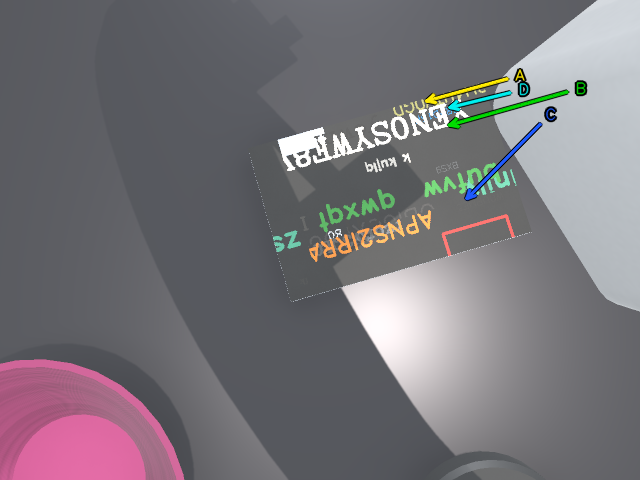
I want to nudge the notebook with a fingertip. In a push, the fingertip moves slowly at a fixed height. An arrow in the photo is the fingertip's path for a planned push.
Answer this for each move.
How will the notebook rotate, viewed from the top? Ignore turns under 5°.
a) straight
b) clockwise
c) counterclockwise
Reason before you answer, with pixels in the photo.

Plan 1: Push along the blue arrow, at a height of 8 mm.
Center of mass: [387, 191]
Path: [540, 124] to [466, 198]
Looking along the push, its line passes 35 mm left of the center of mass.
Pushing on the left turns it clockwise.
Answer: b
